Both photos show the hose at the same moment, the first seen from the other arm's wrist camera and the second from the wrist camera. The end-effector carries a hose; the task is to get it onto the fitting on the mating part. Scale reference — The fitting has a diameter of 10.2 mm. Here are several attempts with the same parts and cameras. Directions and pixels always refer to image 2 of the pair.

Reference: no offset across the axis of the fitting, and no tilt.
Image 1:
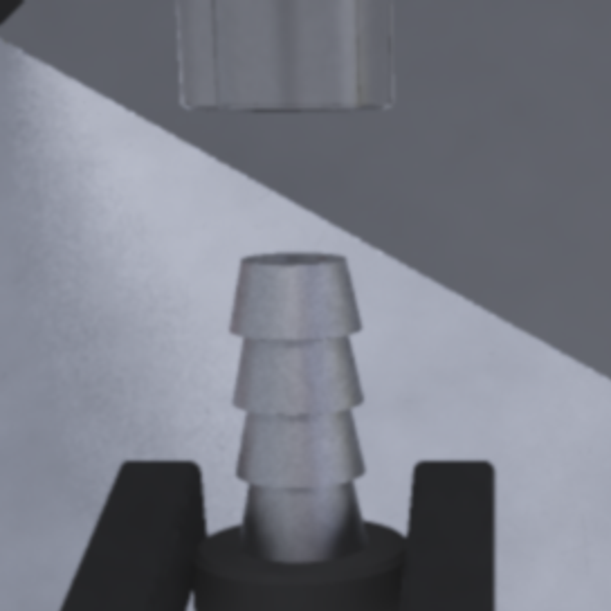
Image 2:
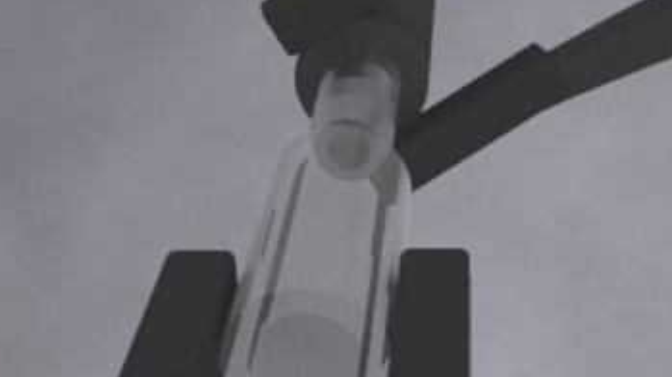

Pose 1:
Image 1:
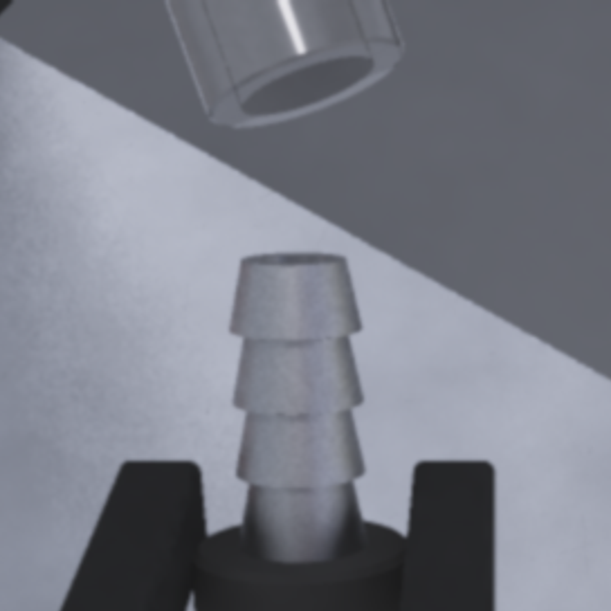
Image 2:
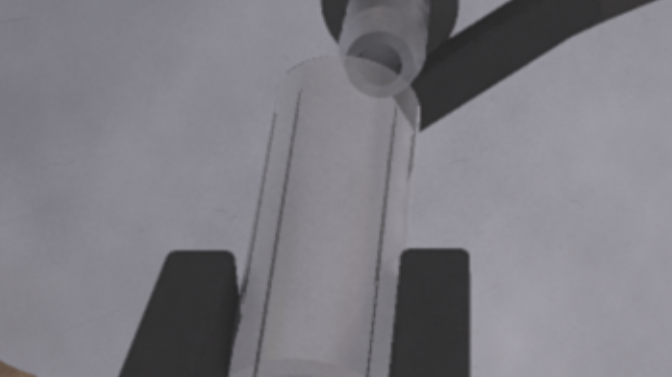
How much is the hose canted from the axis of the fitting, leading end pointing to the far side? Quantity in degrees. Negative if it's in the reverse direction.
-25

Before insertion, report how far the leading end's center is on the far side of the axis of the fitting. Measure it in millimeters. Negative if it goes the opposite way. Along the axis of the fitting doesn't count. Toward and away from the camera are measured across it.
1

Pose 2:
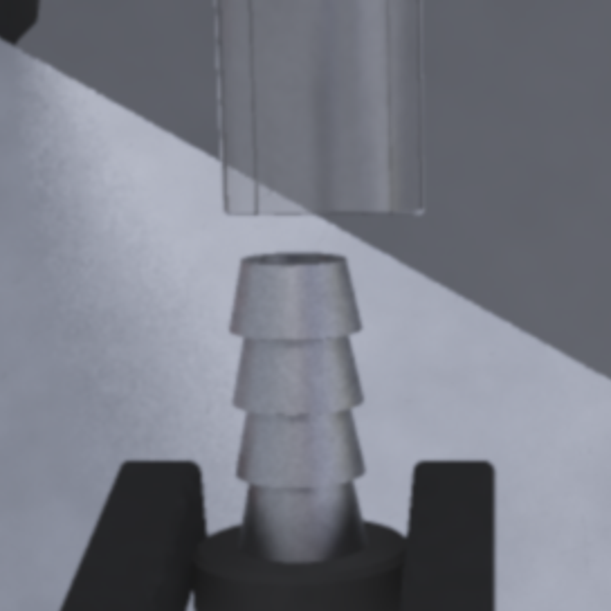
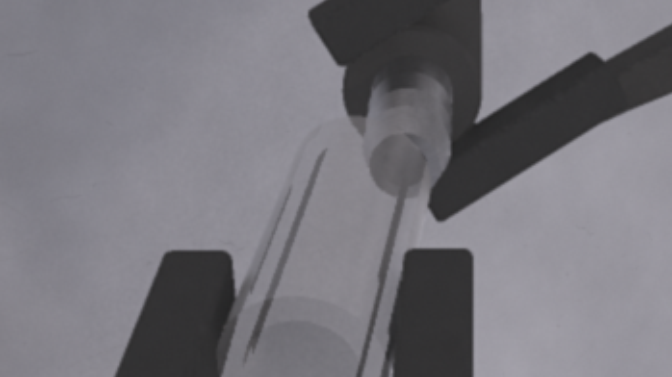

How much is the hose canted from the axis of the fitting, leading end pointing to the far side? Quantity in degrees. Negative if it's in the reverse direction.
-3

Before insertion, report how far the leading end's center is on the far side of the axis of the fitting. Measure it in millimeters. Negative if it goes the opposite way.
1

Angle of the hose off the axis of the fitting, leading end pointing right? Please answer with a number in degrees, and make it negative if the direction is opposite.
4

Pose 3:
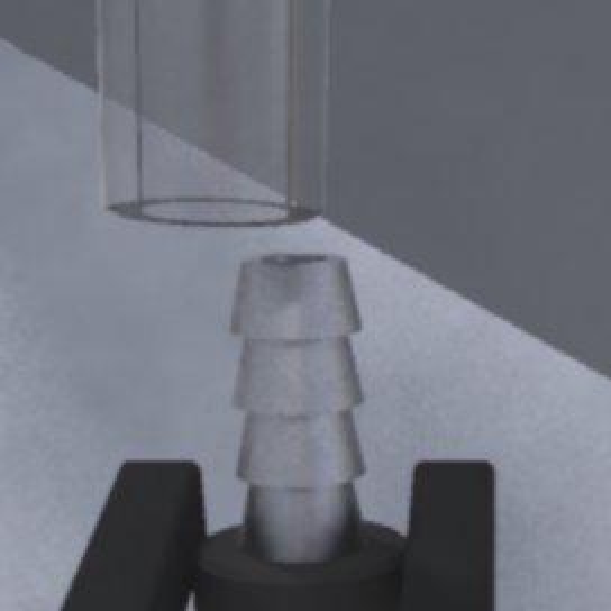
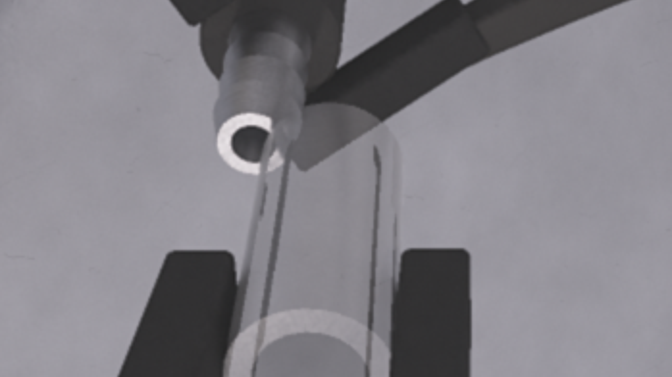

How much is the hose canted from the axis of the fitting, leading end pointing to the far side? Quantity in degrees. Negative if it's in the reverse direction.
3

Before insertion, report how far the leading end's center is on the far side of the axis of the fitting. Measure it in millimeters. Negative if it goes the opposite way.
-2

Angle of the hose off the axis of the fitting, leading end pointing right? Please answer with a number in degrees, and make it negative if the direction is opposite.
0

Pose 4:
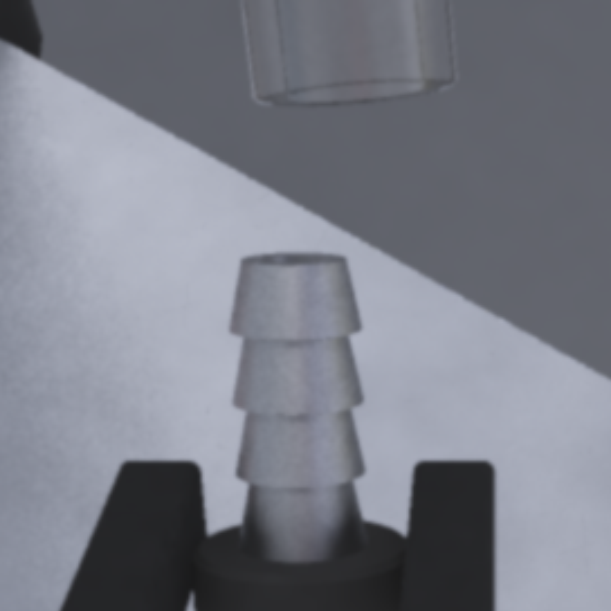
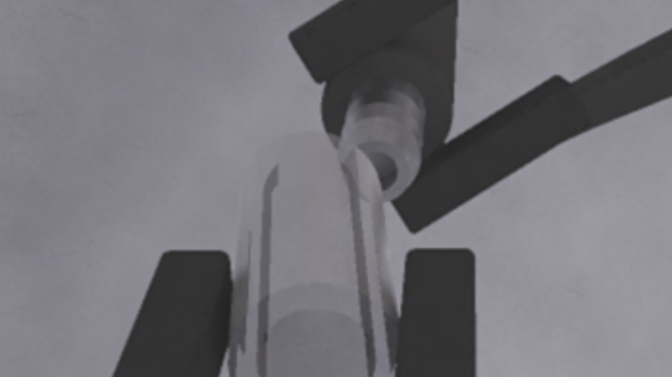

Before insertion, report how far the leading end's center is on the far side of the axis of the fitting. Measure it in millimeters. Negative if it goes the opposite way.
0

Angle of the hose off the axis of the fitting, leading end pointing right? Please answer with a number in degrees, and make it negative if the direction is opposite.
-7
